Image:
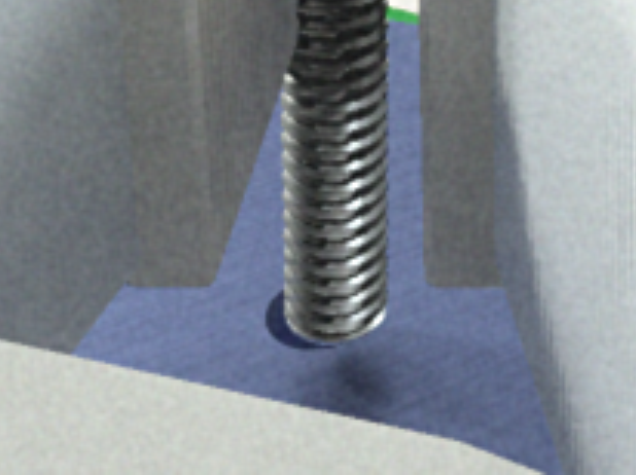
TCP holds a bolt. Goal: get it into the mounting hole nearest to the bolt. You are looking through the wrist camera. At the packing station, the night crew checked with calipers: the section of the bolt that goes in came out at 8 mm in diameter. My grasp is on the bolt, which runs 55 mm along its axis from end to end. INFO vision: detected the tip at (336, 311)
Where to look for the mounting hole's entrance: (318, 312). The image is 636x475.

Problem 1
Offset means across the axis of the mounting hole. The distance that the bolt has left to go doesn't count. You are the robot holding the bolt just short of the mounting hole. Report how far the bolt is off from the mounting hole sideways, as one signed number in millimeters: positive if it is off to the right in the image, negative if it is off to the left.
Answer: +1 mm
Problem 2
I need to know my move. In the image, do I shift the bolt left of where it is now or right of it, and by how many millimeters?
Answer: Left of it, 1 mm
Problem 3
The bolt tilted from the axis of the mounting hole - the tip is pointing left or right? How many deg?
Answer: Left, 1°
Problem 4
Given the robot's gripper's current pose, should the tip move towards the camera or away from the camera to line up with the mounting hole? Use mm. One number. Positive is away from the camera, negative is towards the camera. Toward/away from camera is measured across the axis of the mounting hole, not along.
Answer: 4
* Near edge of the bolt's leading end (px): (337, 347)
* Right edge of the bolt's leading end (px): (386, 307)
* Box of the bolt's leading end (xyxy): [285, 278, 386, 348]
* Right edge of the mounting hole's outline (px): (371, 306)
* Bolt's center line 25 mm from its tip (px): (334, 14)
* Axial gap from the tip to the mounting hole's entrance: 3 mm
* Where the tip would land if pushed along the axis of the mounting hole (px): (337, 349)
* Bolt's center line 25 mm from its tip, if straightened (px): (328, 14)
